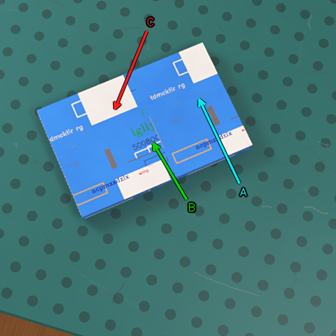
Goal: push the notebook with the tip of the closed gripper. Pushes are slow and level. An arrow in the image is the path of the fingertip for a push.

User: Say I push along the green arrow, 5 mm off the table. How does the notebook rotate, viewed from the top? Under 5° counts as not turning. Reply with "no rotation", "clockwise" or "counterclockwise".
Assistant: no rotation
